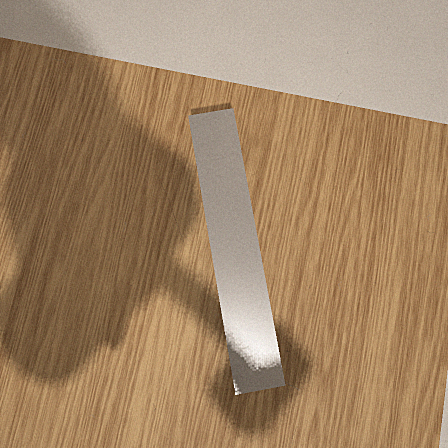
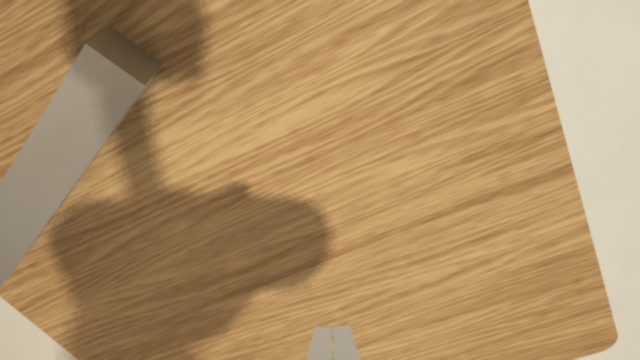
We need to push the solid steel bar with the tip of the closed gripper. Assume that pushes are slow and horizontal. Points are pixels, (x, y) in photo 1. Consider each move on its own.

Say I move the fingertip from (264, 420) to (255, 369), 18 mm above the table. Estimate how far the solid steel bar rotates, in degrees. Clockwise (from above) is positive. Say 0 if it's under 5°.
0

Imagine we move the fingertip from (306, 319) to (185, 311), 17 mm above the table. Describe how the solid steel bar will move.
It slides, and turns clockwise by about 35° (seen from above).

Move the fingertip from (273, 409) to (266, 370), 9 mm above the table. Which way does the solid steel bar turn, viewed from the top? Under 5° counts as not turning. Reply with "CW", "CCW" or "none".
none

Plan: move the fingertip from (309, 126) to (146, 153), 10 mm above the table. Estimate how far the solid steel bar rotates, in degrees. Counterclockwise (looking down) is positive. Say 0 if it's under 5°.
35

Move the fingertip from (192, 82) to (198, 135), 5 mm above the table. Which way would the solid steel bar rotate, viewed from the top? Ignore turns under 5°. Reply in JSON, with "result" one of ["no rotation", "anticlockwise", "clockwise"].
{"result": "no rotation"}

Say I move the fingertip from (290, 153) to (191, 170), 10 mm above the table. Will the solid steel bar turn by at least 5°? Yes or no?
Yes

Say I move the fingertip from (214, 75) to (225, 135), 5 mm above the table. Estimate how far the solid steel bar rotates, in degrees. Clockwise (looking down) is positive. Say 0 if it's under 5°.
0
